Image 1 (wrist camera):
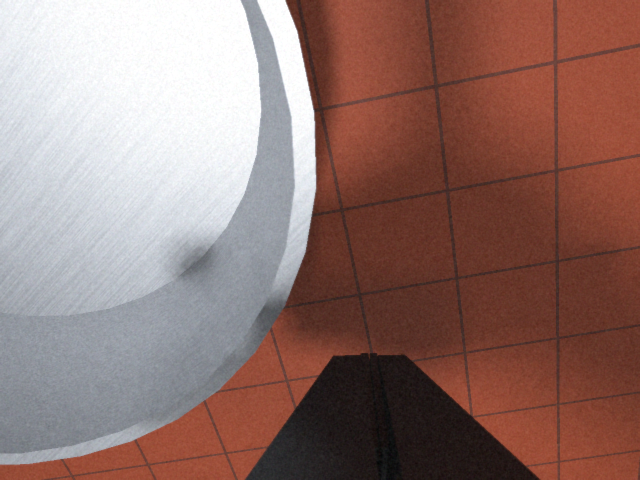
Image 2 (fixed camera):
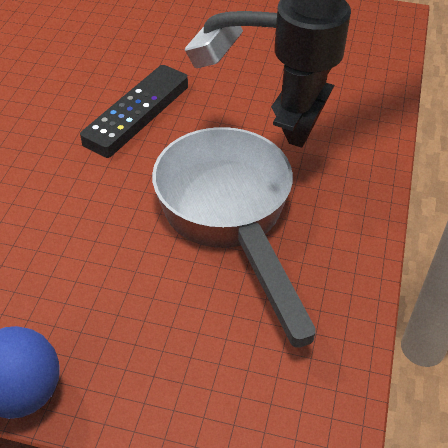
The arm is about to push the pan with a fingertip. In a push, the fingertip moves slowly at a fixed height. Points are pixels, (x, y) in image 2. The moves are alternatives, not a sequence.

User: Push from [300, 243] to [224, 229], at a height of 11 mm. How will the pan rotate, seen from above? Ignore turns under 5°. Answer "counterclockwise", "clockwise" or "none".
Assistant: clockwise

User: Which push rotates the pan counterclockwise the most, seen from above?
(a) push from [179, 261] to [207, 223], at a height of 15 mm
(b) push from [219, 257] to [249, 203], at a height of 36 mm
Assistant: (b)

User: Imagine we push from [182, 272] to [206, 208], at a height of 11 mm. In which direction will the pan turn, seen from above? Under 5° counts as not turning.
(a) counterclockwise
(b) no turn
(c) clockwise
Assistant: c

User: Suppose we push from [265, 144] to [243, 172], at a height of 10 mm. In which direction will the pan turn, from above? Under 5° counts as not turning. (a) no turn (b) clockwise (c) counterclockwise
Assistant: a

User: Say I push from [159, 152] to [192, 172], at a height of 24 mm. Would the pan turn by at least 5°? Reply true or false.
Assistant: false

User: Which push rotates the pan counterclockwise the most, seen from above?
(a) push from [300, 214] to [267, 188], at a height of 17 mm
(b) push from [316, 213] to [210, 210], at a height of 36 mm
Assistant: (a)
